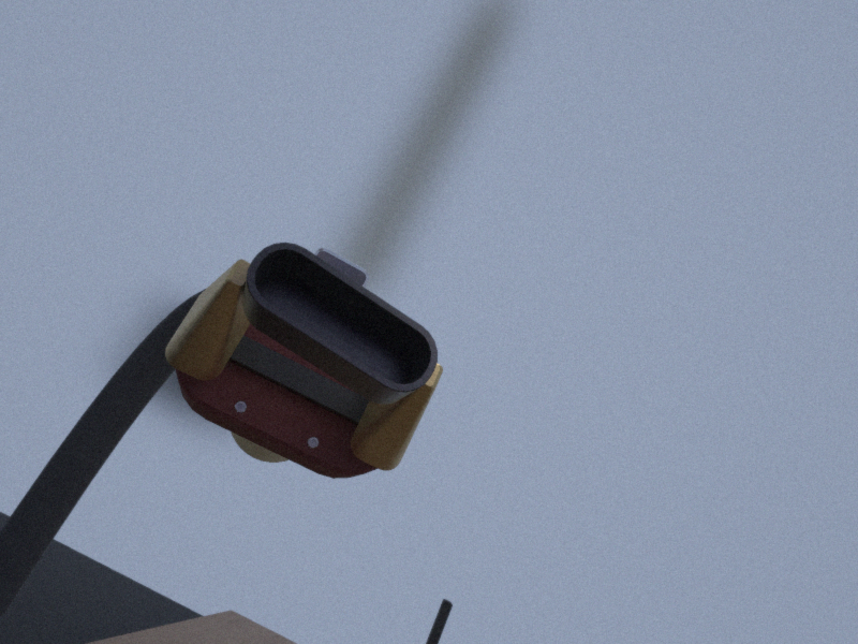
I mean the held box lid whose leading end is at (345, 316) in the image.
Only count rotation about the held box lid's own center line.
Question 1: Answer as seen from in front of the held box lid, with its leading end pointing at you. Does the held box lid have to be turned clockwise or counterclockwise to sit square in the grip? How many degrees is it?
5° counterclockwise
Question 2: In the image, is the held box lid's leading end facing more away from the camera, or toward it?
toward
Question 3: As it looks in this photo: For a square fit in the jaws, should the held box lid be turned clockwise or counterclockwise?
counterclockwise
